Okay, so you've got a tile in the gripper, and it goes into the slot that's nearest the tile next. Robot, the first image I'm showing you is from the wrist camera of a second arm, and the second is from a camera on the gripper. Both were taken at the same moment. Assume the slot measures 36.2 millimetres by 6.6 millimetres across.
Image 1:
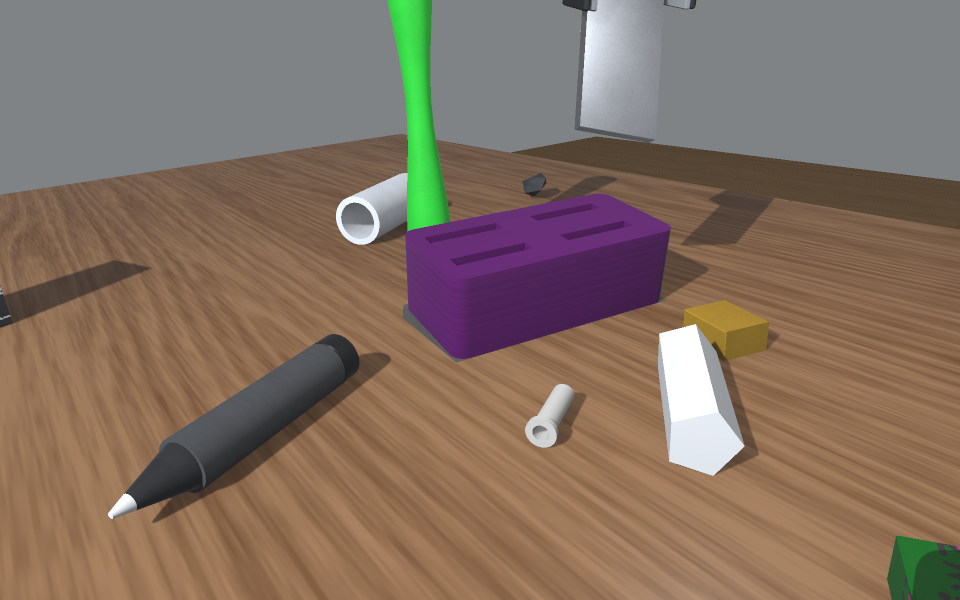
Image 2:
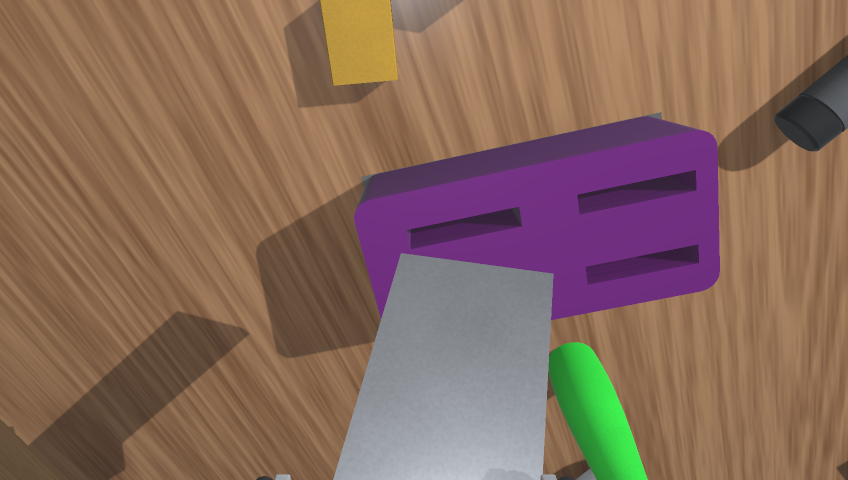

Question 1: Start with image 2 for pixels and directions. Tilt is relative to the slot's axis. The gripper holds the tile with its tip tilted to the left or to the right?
The tip is tilted to the right.

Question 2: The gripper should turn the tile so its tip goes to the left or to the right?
So the tip goes to the left.

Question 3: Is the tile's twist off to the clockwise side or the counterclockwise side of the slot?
clockwise

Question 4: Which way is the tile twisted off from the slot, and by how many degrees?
Clockwise, 13°

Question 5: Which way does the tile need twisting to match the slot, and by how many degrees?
Counterclockwise, 13°

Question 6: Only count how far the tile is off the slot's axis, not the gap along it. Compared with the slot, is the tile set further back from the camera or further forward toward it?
Further forward

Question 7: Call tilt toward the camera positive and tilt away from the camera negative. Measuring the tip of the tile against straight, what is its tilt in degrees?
+26°
